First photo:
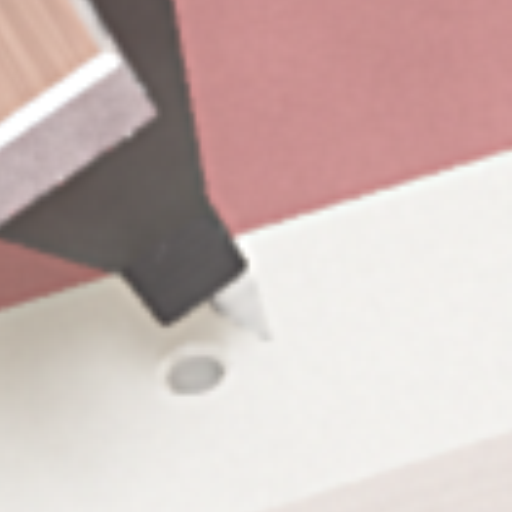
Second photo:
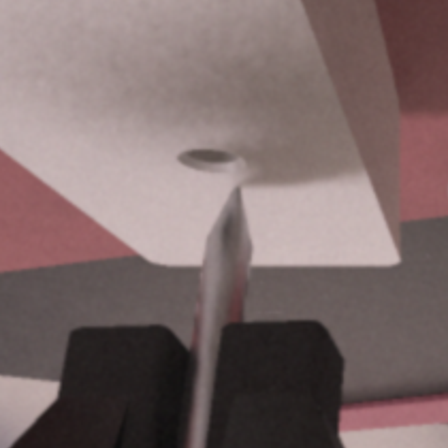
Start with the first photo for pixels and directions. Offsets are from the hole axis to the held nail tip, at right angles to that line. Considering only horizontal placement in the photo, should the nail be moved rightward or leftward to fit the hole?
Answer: It should be moved leftward.
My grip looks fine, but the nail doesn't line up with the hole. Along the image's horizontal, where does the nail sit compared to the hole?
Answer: To the right of it.
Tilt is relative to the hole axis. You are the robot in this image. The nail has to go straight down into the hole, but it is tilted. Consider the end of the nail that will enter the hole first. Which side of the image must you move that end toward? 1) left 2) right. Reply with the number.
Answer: 1
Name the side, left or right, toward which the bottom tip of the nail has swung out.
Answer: right
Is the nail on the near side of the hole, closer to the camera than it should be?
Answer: No
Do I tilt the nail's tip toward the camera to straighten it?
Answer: Yes.
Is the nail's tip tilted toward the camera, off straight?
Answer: No.
